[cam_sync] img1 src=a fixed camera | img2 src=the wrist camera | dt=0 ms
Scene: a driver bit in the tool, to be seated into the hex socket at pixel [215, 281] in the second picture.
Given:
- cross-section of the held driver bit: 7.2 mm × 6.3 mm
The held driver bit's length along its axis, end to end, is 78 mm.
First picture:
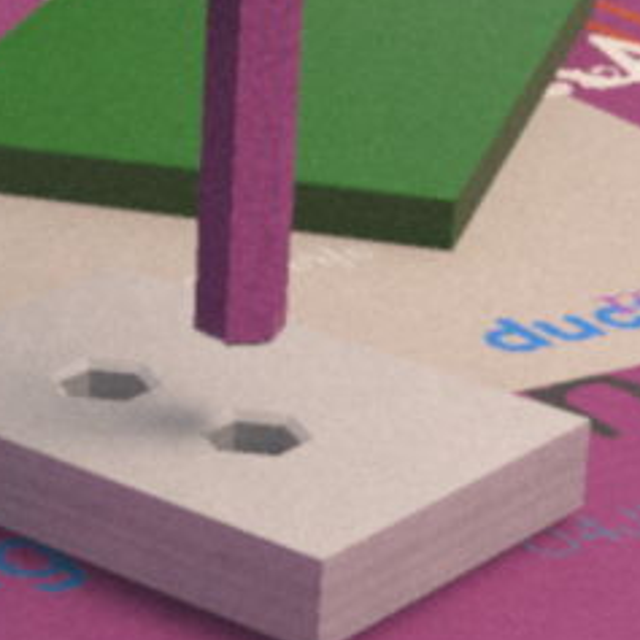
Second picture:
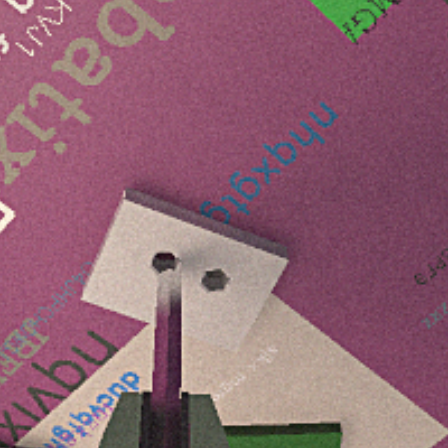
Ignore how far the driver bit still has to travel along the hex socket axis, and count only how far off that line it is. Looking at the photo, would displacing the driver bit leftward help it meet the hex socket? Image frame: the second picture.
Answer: No

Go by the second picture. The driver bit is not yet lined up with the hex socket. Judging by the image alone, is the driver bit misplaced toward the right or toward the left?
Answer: Toward the left

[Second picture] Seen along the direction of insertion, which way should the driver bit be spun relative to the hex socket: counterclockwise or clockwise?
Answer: It should be spun clockwise.

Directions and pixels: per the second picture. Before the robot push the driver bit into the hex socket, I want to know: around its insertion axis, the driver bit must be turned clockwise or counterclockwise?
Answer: Clockwise

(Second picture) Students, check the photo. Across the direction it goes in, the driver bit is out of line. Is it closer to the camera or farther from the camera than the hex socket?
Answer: Closer

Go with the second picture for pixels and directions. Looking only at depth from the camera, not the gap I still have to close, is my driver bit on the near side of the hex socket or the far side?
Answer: It's on the near side.

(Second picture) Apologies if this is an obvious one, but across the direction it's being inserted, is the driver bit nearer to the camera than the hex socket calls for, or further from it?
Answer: nearer
